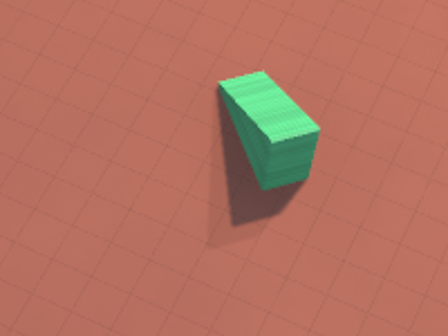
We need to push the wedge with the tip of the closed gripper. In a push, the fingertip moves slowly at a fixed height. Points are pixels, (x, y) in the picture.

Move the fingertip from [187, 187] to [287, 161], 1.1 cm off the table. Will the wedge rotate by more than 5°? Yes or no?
Yes
